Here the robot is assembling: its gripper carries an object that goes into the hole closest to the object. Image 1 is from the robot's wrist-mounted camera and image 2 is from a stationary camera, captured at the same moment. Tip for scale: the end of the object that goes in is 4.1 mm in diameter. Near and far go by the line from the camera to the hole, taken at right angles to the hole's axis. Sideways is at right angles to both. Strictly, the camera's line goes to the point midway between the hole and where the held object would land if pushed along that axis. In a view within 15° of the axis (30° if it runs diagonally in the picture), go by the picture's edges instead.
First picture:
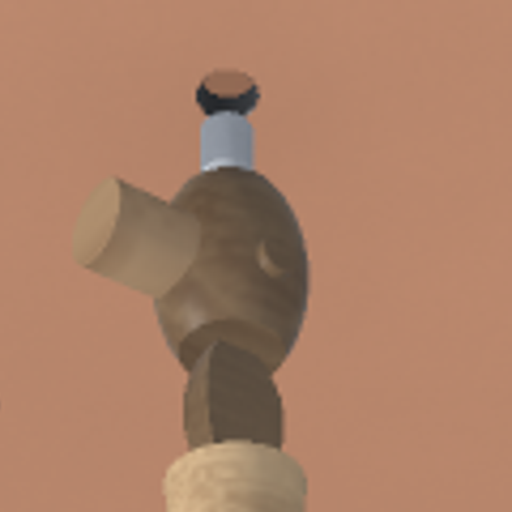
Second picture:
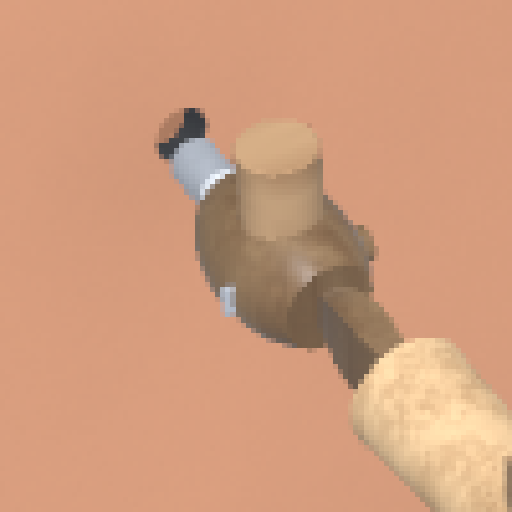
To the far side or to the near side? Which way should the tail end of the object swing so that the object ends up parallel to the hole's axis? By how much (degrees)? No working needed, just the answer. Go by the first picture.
7° to the near side

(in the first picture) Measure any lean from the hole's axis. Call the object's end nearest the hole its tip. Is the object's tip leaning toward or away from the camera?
It's leaning toward the camera.
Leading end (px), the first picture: [226, 130]
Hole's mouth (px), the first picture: [227, 95]
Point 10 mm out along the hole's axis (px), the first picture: [228, 184]
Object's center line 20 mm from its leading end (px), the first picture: [231, 342]
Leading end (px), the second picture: [191, 159]
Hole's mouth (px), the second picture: [181, 134]
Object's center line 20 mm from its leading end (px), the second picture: [322, 300]
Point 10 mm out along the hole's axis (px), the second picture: [253, 189]
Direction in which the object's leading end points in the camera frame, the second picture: [-0.59, -0.49, 0.64]
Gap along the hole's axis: 2.7 mm
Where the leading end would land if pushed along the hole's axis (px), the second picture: [172, 144]
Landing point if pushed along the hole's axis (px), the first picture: [226, 107]
